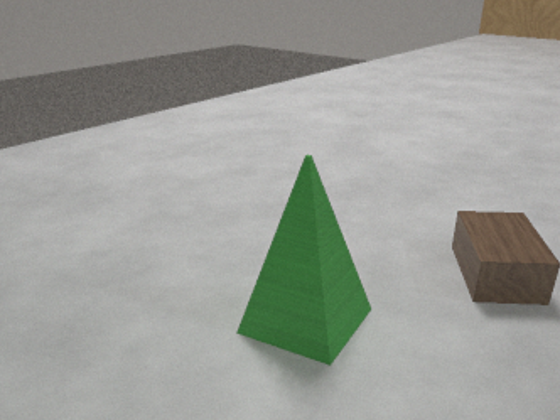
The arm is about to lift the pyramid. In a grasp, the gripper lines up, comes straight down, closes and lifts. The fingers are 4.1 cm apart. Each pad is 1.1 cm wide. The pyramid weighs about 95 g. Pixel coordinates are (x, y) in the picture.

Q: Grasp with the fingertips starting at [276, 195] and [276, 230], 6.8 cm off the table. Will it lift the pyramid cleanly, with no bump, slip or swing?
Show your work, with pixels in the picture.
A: Way in: clear.
The fingers overlap it by 0.5 cm from their tips.
They meet a corner or a slope.
That's too steep for friction to hold.
Answer: No.
